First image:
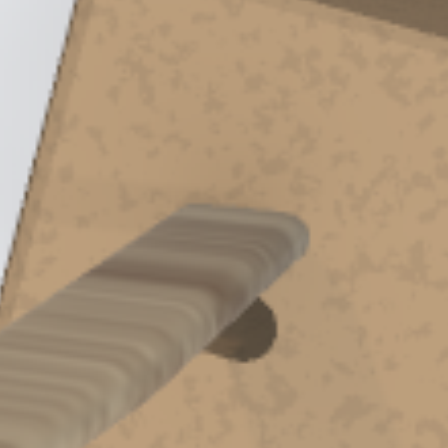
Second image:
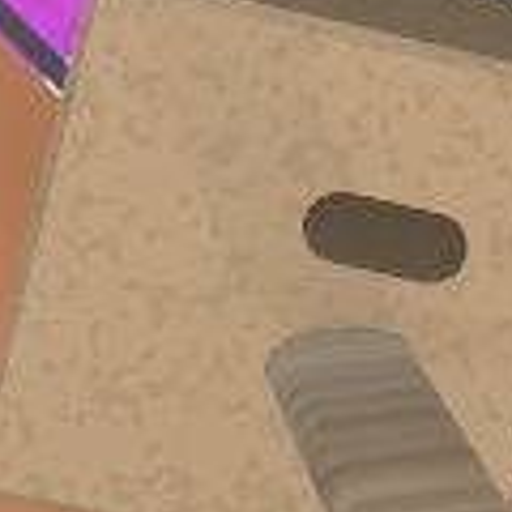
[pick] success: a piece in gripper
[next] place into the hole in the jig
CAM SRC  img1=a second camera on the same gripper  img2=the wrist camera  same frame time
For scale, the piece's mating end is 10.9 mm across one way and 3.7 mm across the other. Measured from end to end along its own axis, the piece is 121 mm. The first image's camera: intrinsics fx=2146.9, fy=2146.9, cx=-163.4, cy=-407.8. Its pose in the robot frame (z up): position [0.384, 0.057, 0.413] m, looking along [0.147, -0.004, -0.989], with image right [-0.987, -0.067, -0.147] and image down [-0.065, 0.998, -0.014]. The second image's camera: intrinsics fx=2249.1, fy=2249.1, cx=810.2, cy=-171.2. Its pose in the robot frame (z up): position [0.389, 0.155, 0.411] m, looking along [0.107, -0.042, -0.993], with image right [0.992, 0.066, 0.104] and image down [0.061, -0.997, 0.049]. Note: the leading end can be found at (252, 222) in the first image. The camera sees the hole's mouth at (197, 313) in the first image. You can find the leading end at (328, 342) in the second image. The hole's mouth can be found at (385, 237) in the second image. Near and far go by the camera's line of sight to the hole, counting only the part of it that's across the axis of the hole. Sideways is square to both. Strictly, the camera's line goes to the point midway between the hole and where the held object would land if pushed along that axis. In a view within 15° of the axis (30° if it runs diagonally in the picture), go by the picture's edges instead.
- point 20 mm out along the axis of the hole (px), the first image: (203, 401)
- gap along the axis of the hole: 1 mm
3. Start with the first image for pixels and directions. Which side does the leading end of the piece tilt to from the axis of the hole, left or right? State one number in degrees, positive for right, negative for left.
15.2
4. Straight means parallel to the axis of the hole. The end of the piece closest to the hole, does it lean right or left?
It leans right.
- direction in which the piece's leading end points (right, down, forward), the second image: [-0.37, -0.11, 0.92]
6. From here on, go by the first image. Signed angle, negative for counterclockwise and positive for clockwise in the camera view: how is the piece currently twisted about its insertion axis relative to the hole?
-14.4°
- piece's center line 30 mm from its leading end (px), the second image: (406, 490)
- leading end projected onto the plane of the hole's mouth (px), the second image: (329, 339)
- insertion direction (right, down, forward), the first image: [0.15, 0.01, 0.99]
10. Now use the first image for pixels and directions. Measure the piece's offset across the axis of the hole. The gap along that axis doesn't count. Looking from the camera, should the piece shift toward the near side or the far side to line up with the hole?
Far side
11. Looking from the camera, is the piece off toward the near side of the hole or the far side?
Near side
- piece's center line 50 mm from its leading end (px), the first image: (59, 376)
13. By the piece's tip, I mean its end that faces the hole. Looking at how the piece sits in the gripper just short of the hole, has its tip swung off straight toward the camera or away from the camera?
Its tip has swung 5.7° away from the camera.
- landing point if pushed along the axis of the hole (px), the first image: (252, 218)
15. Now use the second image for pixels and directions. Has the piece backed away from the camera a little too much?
Yes
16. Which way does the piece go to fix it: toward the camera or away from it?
Toward the camera, 9 mm.
